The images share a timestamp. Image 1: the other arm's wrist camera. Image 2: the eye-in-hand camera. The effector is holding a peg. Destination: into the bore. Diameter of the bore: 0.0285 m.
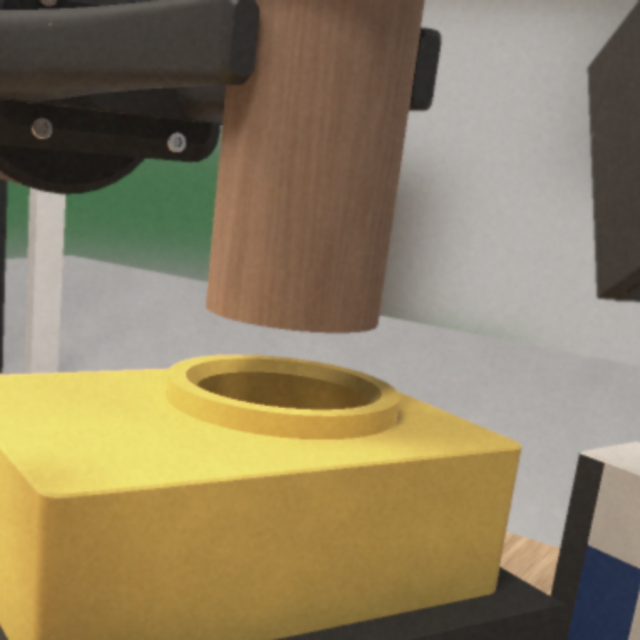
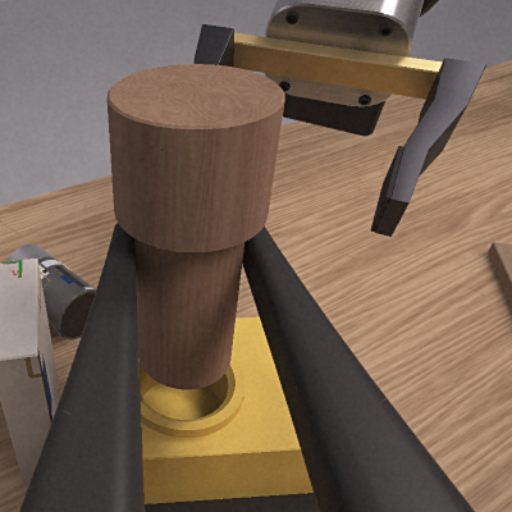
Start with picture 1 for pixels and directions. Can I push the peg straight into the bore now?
Yes. It's lined up and straight, so slide it straight in.
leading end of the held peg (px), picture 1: (291, 314)
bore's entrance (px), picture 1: (283, 381)
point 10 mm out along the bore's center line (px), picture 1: (289, 322)
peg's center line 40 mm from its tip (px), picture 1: (322, 53)
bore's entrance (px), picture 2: (183, 377)
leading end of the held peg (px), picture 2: (184, 352)
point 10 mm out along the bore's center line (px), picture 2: (184, 356)
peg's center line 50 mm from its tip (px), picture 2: (189, 213)
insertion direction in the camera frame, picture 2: [0.03, 0.80, 0.60]
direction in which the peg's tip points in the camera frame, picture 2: [0.03, 0.80, 0.60]
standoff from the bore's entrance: 11.3 mm
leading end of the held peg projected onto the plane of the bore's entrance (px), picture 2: (183, 377)
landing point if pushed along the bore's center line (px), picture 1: (284, 382)
